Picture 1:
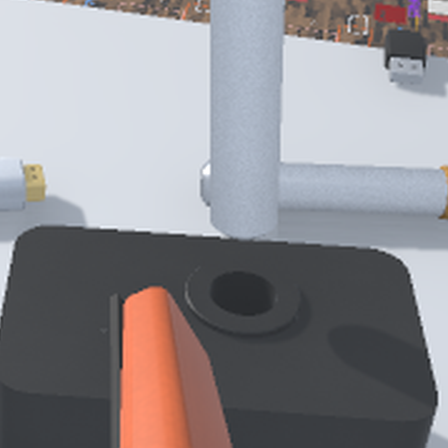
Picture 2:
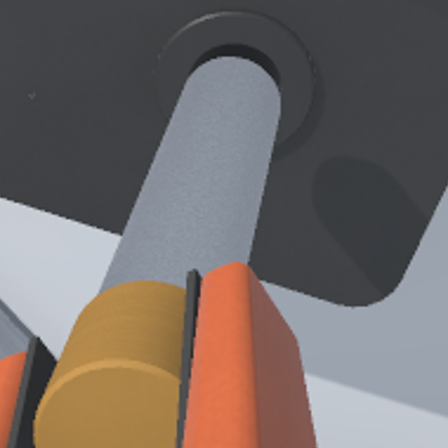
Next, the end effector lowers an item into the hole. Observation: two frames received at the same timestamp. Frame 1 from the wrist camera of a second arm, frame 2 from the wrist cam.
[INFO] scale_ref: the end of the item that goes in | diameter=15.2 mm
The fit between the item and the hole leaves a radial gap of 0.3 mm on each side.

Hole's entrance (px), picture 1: (243, 293)
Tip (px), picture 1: (243, 226)
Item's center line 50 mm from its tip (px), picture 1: (247, 24)
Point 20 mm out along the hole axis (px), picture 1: (253, 224)
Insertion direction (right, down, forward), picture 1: [-0.05, 0.83, 0.55]
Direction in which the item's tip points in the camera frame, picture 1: [0.04, 0.88, 0.48]
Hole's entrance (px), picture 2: (234, 87)
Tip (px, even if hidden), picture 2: (232, 99)
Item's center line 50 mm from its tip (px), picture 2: (188, 241)
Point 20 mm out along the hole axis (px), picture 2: (228, 144)
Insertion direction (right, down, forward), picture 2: [0.04, -0.43, 0.90]
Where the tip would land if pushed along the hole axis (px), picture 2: (237, 58)
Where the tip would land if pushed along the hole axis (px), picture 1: (236, 278)
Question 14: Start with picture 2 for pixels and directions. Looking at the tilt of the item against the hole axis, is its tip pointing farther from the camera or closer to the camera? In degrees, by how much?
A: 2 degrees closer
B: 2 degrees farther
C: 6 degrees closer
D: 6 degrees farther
D
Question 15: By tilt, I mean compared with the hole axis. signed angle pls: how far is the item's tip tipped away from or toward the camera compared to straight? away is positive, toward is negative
+6°
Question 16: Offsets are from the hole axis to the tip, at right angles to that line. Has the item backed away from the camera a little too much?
No
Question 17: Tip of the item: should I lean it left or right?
Left.
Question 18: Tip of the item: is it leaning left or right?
Right.
